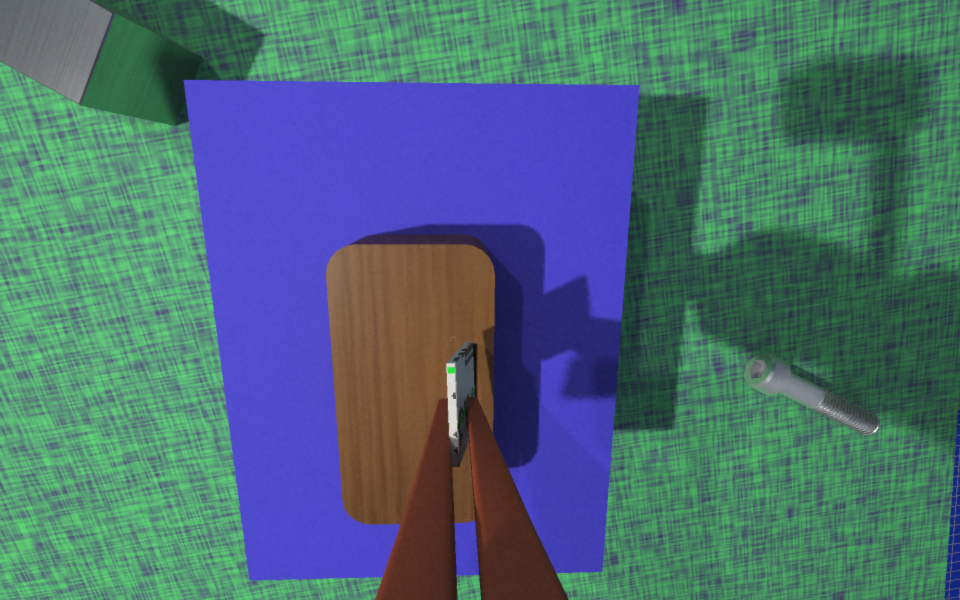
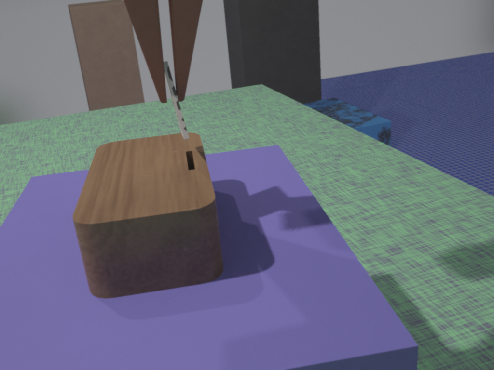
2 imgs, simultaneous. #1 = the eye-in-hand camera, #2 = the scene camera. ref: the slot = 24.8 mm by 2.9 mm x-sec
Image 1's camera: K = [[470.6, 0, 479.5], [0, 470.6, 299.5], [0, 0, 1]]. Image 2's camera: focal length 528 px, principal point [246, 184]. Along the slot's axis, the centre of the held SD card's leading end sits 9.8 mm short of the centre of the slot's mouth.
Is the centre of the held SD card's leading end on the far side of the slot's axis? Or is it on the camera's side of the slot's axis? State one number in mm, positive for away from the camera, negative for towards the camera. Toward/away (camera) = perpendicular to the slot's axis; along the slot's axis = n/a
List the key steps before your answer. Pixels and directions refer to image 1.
Image 1: leading end at [470, 382], slot at [472, 380]
Image 2: leading end at [185, 136], slot at [190, 160]
Let g be the gap along the axis, d the offset away from image 1's camera, and s the offset to the right in image 1
s ≈ -0.6 mm
In image 1 it looks 0.3 mm out along the axis: 0.39 g + 0.92 d = 0.3
In image 2 it looks 10.5 mm out along the axis: 0.95 g - 0.33 d + 0.02 s = 10.5
Solving: g = 9.7 mm, d = -3.8 mm
=> -3.8
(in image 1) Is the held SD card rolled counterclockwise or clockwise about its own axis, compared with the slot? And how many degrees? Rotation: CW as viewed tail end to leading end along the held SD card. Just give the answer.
counterclockwise, 3°
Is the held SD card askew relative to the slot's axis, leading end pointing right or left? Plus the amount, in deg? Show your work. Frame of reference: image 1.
Leading end at [470, 382]
30 mm back along its center line: [454, 412]
If it were straight, that would be at [472, 433]
The difference has a component of 17.4 px left
At about 4.32 px/mm, that's 17.4 / 4.32 = 4.0 mm
Its tail end leans asin(4.0 / 30) = 8° that way, so its leading end points right
=> right, 8°
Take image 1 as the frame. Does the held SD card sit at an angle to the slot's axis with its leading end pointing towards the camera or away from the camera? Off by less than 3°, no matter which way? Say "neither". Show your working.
Leading end at [470, 382]
30 mm back along its center line: [454, 412]
If it were straight, that would be at [472, 433]
The difference has a component of 20.3 px towards the camera
At about 3.93 px/mm, that's 20.3 / 3.93 = 5.2 mm
Its tail end leans asin(5.2 / 30) = 10° that way, so its leading end points away from the camera
=> away
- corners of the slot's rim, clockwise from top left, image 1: [467, 343], [477, 343], [477, 416], [468, 416]
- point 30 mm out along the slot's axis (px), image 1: [474, 427]
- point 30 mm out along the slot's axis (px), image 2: [181, 91]
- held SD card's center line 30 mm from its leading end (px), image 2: [165, 67]
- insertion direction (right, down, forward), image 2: [0.08, 0.92, 0.38]
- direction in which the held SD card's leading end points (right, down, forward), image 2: [0.25, 0.94, 0.24]
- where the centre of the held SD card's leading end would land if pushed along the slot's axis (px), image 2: [188, 157]
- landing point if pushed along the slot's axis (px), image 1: [470, 369]
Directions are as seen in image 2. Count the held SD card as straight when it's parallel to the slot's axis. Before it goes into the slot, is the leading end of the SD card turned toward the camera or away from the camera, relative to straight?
toward
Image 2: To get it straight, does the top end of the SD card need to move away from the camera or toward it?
Toward
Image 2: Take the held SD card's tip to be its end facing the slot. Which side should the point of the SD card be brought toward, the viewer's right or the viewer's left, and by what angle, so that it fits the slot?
The viewer's left, 8°
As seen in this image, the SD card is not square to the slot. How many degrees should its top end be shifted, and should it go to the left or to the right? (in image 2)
8 degrees, to the right
